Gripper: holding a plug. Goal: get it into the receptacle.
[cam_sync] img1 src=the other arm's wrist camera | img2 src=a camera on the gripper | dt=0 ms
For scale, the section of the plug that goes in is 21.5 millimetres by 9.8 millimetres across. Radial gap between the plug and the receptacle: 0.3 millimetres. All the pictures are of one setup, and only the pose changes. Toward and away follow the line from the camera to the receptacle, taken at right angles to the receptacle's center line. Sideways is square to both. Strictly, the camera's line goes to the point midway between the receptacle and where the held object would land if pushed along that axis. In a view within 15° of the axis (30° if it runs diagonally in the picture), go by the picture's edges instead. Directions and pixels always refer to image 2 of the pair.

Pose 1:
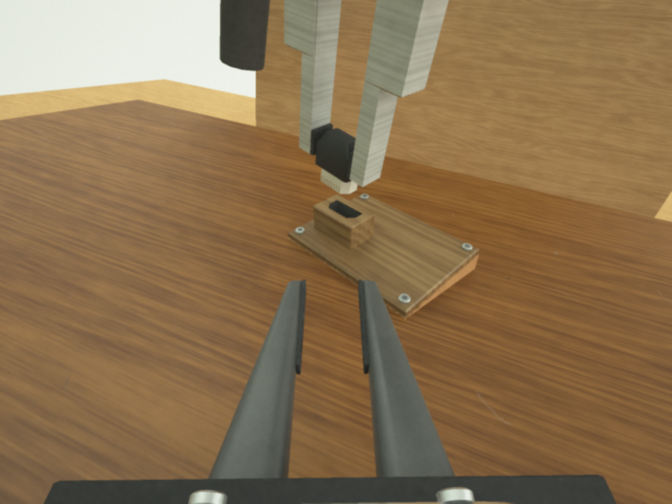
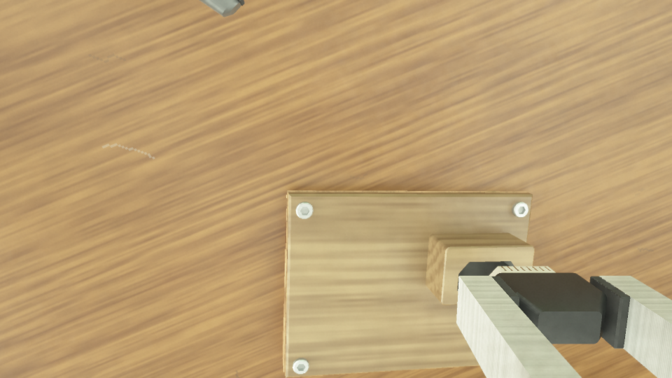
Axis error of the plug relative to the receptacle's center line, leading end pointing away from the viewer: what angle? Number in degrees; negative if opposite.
+7
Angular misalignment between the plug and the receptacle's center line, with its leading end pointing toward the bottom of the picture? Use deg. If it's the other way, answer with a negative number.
-5
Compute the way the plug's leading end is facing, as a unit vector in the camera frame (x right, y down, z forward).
[0.00, -0.19, 0.98]
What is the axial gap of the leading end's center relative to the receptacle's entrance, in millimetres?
19.0

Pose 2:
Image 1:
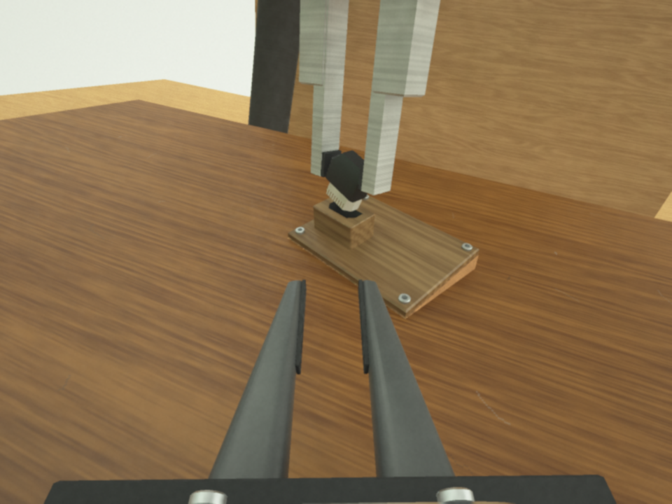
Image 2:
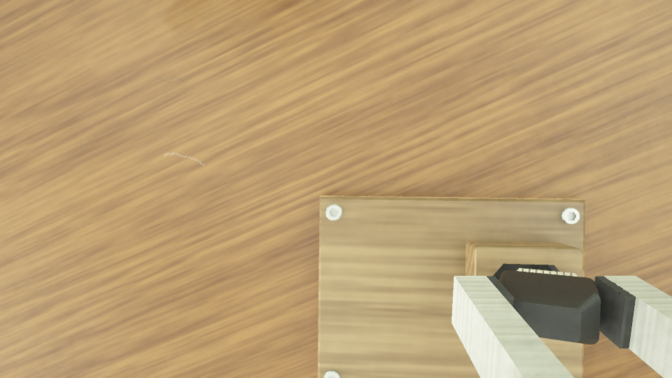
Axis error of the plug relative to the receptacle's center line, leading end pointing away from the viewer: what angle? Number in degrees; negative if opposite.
+14
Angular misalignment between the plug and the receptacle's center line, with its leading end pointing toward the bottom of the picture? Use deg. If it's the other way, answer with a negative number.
-15
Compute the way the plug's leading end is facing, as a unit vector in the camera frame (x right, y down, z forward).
[0.42, -0.10, 0.90]
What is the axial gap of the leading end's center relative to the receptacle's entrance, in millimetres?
5.3

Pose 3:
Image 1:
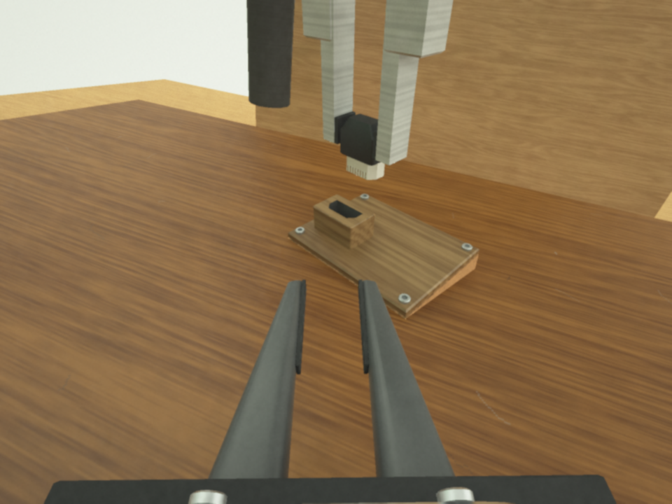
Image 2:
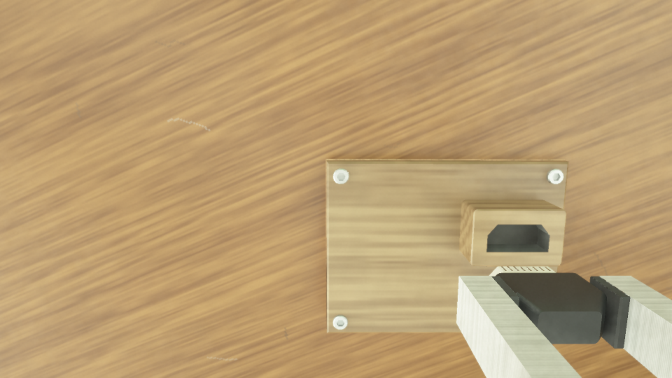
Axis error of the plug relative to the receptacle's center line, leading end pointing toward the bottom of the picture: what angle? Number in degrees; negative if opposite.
0
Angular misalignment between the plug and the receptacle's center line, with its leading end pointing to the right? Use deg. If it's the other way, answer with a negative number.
0
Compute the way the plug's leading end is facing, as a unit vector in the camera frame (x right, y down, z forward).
[0.00, -0.19, 0.98]
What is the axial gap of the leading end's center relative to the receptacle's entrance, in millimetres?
25.2
